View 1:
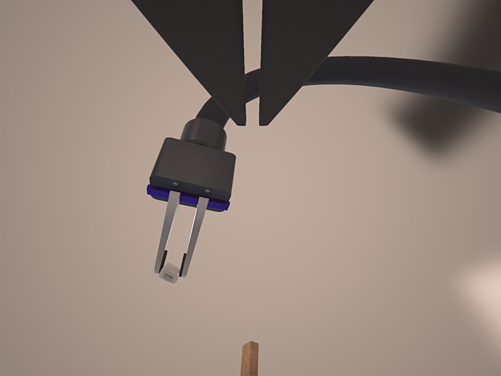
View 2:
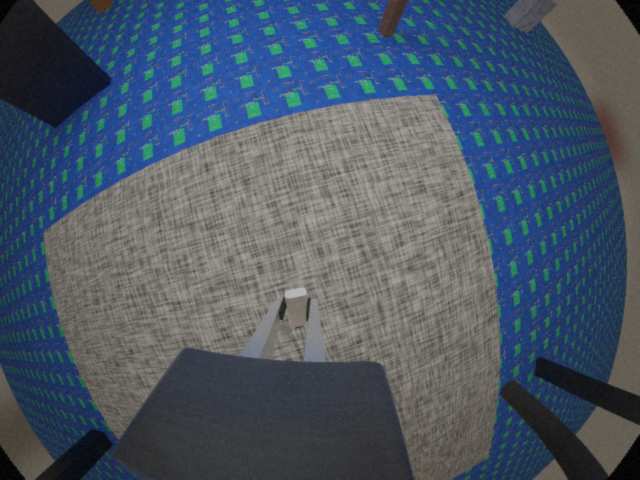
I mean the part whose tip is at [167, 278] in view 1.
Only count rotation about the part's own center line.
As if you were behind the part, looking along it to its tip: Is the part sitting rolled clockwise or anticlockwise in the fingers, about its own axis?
Anticlockwise
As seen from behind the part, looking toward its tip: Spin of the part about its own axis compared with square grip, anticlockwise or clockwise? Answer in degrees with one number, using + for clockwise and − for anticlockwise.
-16.8
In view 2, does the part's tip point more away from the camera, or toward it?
Away
